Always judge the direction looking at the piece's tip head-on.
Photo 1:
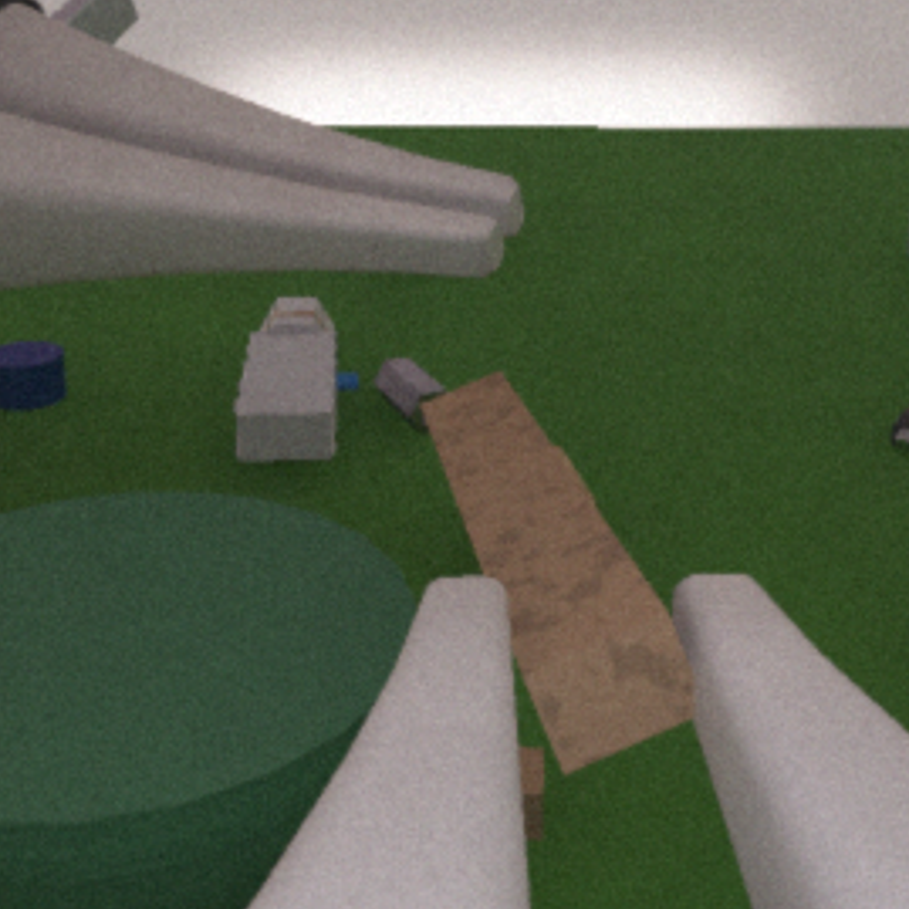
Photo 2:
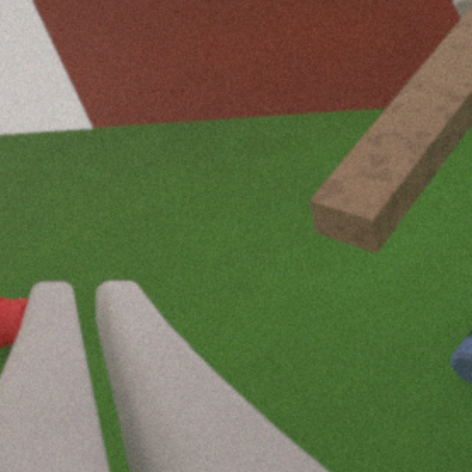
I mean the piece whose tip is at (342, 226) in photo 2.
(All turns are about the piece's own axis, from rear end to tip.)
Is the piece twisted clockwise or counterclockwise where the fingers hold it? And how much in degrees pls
Clockwise, 21°
